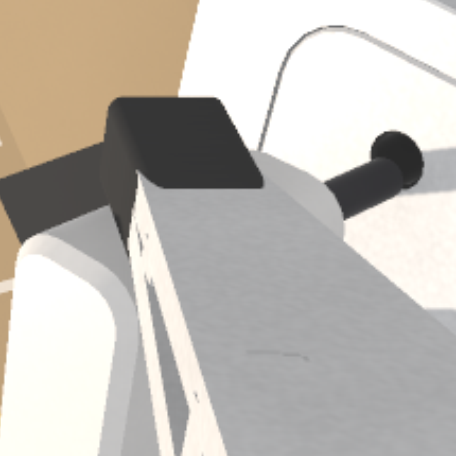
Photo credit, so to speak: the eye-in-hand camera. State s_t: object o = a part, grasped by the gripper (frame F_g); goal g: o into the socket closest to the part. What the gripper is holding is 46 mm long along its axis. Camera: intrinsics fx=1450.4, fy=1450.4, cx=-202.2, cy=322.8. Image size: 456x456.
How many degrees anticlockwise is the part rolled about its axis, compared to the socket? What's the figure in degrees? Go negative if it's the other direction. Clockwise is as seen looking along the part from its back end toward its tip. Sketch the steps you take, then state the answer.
Across its tip, its midline runs from (350, 247) to (383, 263)
Matched to the socket, that would run from (350, 245) to (383, 265)
So it's rolled about 5° anticlockwise
Answer: 5
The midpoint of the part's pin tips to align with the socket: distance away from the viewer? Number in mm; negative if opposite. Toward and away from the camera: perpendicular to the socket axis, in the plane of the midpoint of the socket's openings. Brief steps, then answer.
Tip at (366, 255), socket at (370, 235)
Gap along the axis ≈ 0.5 mm
Pushed straight in, it lands at (369, 254)
Its miss has a component of 9.2 px away from the viewer
Scale that way ≈ 7.38 px/mm
Offset = 9.2 / 7.38 = 1.2 mm
Answer: -1.2
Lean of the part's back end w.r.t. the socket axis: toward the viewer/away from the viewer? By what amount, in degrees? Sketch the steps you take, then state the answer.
If it were straight, the part would be seen about 43° from end-on
It's seen about 41° from end-on
Its back end leans 43 - 41 = 2° toward the viewer, so its tip points away from the viewer
Answer: 2° toward
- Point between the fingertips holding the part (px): (129, 332)
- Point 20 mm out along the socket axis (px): (240, 297)
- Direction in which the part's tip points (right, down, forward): [0.81, -0.33, 0.48]
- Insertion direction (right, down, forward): [0.83, -0.34, 0.45]
